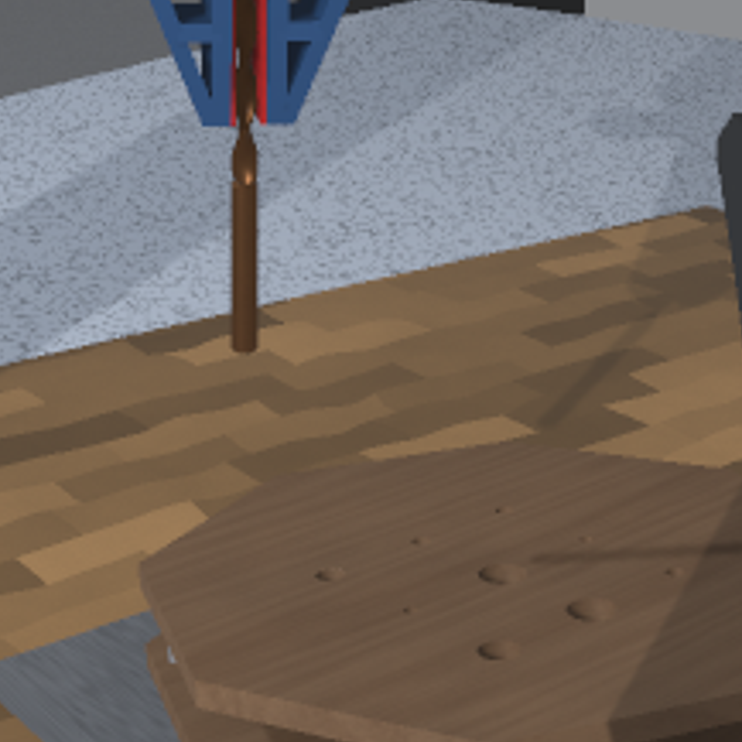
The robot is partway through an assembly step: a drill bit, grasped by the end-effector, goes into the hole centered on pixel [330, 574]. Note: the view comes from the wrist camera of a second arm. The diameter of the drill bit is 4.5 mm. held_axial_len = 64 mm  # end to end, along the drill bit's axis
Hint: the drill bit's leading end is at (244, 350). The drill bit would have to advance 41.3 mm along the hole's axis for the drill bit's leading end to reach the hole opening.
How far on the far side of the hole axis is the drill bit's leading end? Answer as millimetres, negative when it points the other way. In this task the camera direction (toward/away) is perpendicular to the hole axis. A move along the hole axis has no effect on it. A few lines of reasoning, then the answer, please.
Leading end at (244, 350), hole at (330, 574)
Gap along the axis ≈ 41.3 mm
Pushed straight in, it lands at (260, 582)
Its miss has a component of 3.4 px toward the camera
Scale that way ≈ 2.31 px/mm
Offset = 3.4 / 2.31 = 1.5 mm
=> -1.5
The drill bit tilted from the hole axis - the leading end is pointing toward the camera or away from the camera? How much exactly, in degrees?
Away, 5°
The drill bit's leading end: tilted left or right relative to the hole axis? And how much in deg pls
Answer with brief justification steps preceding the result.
Leading end at (244, 350)
50 mm back along its center line: (244, 48)
If it were straight, that would be at (220, 45)
The difference has a component of 24.1 px right
At about 6.42 px/mm, that's 24.1 / 6.42 = 3.8 mm
Its rear end leans asin(3.8 / 50) = 4° that way, so its leading end points left
=> Left, 4°
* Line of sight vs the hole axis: 67°
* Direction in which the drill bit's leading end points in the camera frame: [0.03, 0.91, 0.40]
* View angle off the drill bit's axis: 69°
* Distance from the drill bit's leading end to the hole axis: 12.3 mm
